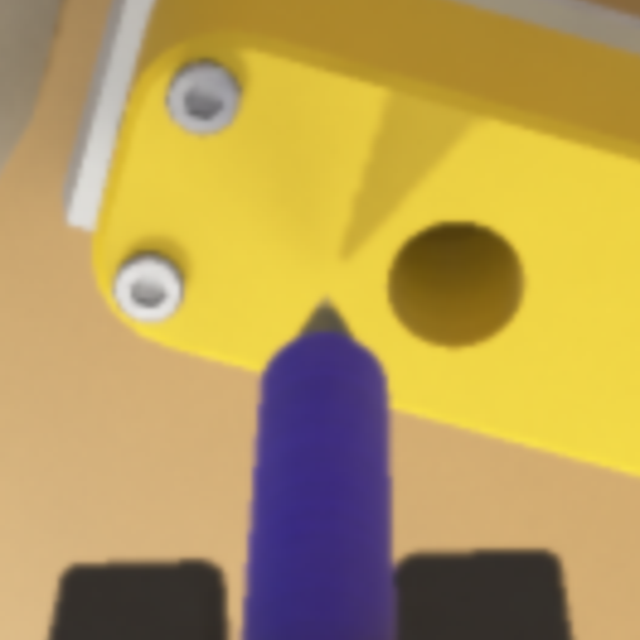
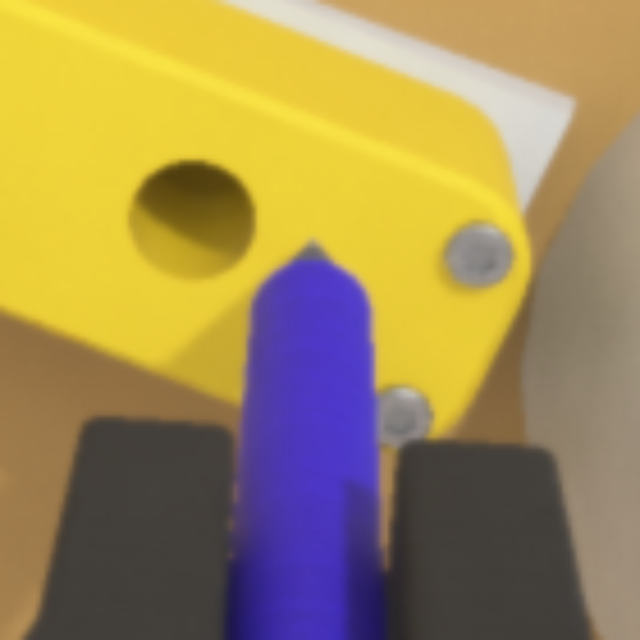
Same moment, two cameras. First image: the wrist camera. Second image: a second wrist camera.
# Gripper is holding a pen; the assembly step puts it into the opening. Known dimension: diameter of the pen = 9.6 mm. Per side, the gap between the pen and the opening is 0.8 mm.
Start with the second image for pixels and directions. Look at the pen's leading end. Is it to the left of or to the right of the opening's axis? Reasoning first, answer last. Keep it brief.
Leading end at (312,243), opening at (192,220)
Gap along the axis ≈ 3.1 mm
Pushed straight in, it lands at (312,231)
Its miss has a component of 120.6 px to the right
Scale that way ≈ 11.59 px/mm
Offset = 120.6 / 11.59 = 10.4 mm
Answer: right
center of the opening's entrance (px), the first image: (455,285)
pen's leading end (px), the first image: (326,301)
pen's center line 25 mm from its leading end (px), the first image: (322,440)
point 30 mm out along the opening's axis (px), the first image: (471,451)
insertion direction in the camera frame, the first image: [0.03, -0.50, 0.86]
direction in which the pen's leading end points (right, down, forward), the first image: [0.03, -0.50, 0.86]
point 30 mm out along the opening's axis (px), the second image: (171,354)
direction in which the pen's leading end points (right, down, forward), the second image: [0.12, -0.37, 0.92]
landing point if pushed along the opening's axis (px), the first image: (326,286)
